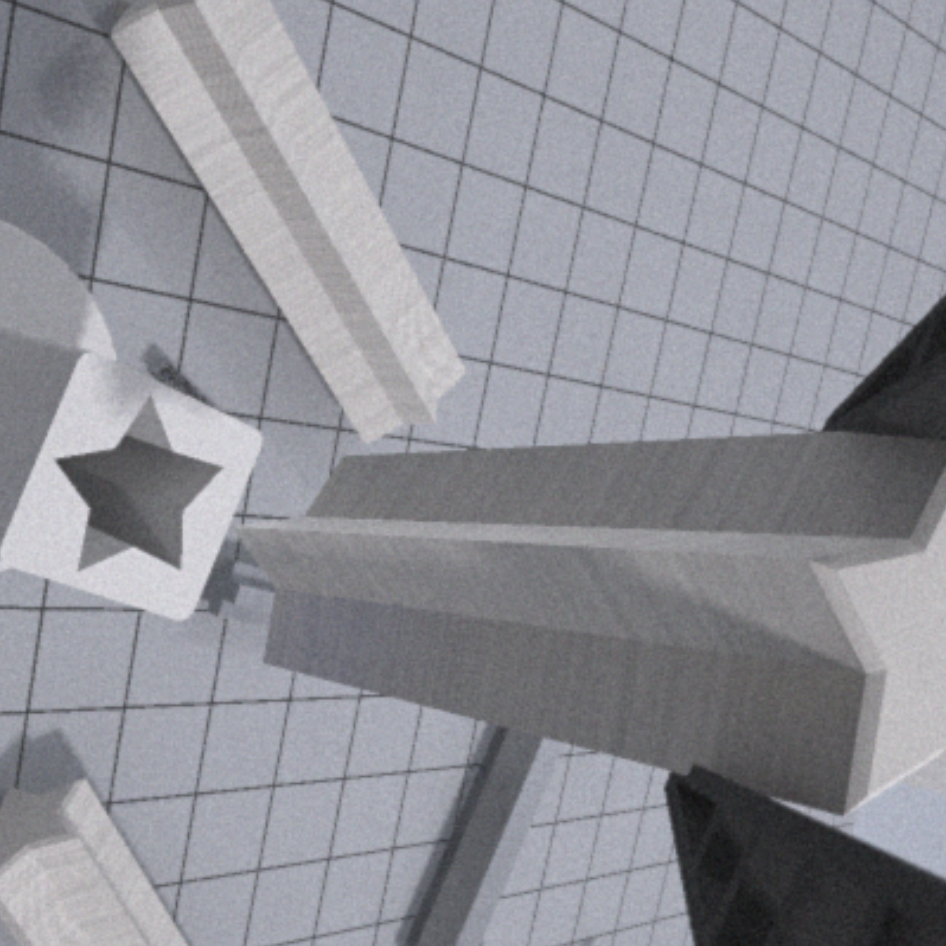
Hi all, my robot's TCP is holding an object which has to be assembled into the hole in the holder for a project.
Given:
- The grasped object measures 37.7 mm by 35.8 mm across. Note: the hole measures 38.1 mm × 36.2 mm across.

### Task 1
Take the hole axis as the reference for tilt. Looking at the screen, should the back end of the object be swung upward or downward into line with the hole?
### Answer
downward

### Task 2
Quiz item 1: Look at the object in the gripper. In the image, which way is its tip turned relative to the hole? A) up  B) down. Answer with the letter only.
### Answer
B

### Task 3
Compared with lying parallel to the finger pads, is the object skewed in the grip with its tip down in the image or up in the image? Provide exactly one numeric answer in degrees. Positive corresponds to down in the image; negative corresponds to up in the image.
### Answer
7

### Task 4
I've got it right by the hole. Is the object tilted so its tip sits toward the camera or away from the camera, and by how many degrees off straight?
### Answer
Tip away from the camera, 16°

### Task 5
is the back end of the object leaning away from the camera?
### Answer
no

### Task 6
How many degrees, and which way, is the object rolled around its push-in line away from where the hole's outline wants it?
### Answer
3° clockwise.

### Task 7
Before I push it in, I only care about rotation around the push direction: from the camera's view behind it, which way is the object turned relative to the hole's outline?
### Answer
Clockwise

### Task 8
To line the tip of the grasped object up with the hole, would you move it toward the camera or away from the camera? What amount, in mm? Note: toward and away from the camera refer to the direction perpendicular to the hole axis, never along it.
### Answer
0.0 mm
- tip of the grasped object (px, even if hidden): [330, 571]
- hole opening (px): [139, 493]
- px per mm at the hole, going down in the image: 5.0
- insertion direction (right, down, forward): [-0.72, -0.27, 0.64]
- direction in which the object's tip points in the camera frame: [-0.57, -0.07, 0.82]
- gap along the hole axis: 62.9 mm
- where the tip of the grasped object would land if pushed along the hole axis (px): [139, 493]
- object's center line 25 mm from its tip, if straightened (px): [426, 610]
